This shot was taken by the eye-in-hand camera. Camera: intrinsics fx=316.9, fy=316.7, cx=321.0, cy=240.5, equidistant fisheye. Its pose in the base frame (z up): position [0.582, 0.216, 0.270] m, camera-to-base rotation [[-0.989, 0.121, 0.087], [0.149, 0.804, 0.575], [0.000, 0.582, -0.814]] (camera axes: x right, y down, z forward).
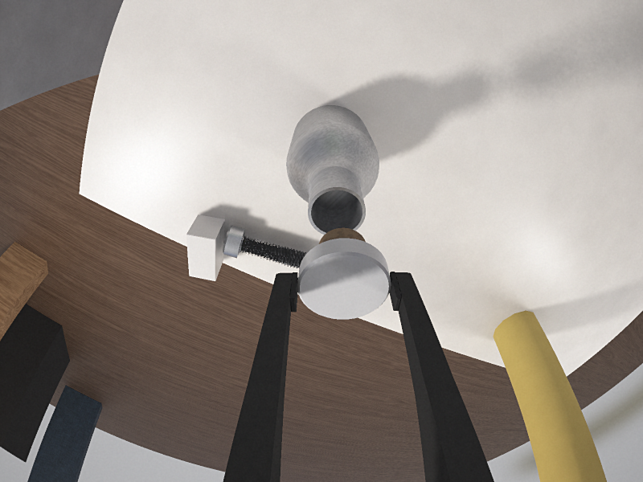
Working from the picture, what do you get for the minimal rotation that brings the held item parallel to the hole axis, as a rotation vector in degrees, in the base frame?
[0, -1, 0]

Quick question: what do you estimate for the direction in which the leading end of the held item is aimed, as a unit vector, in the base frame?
[-0.02, 0.00, -1.00]

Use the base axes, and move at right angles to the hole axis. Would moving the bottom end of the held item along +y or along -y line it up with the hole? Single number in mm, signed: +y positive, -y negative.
-2

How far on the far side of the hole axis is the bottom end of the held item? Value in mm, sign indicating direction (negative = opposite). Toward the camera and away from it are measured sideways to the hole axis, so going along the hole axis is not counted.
2

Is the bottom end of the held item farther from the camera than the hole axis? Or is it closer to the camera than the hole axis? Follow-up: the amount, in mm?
farther, 2 mm

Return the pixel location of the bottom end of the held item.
[342, 248]

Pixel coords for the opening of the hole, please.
[336, 213]

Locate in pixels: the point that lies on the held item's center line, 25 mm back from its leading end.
[344, 285]

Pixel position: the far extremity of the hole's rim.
[338, 234]

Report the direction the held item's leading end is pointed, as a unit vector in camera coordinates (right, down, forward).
[0.02, -0.58, 0.81]

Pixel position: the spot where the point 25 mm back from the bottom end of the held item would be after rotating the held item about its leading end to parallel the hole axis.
[345, 285]

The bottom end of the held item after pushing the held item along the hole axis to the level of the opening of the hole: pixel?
[339, 216]

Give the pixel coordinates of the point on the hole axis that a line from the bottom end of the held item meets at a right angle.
[339, 244]
